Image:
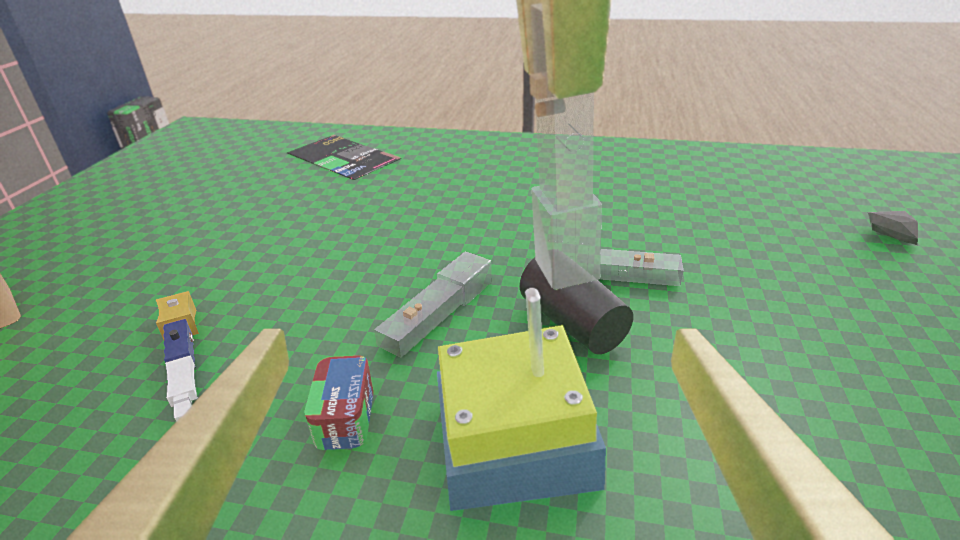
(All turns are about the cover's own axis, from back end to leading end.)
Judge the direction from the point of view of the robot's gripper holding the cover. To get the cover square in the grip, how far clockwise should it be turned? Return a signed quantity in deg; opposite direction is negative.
0
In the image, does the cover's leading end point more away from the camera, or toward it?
Away
